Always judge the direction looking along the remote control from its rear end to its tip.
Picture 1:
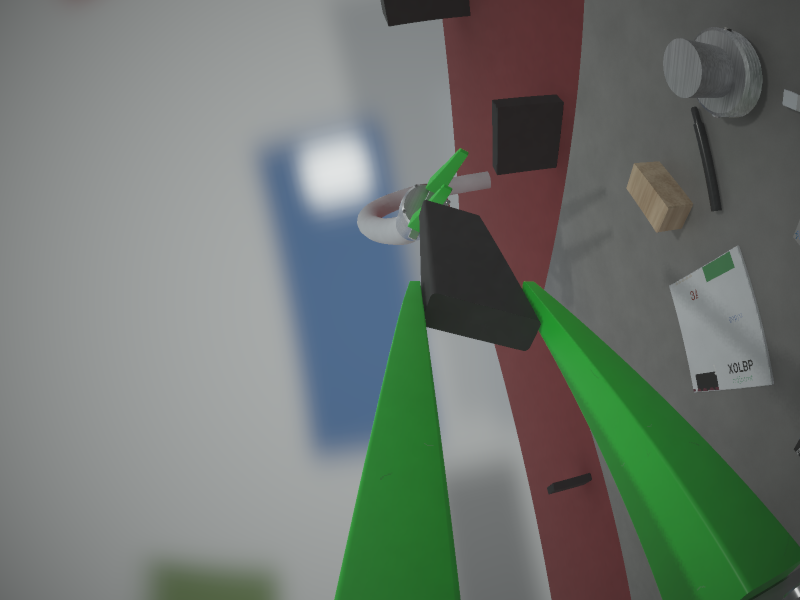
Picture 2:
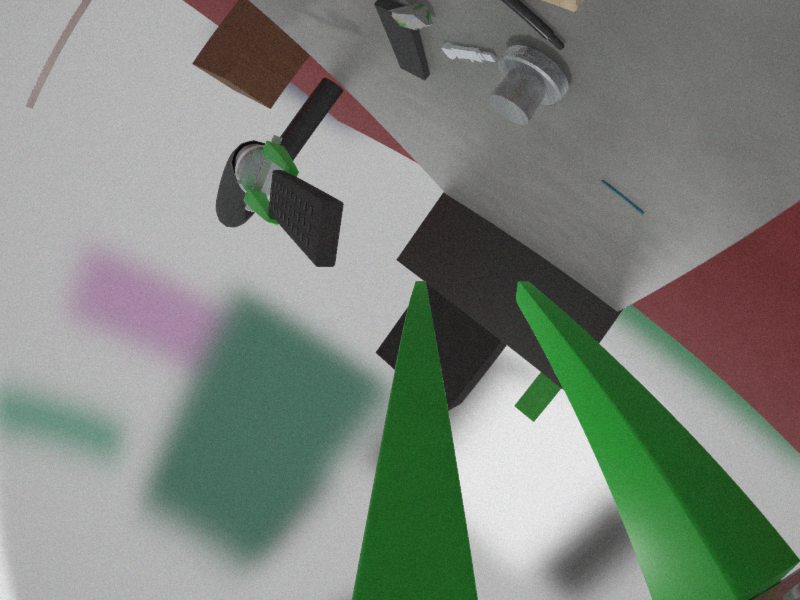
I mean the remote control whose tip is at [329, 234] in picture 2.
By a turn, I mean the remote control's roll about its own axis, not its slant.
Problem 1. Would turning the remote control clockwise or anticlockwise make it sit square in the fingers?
anticlockwise
